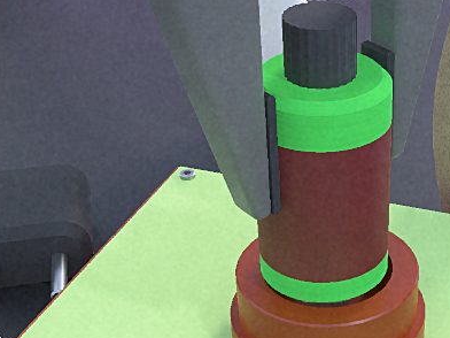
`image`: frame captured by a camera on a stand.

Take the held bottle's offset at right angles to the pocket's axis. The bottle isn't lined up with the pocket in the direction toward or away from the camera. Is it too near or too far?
Too near

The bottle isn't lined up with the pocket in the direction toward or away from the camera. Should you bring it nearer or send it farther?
Farther

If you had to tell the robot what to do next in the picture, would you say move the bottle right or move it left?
I'd say move it right.

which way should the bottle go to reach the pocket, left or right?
right

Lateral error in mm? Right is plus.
-0.8 mm
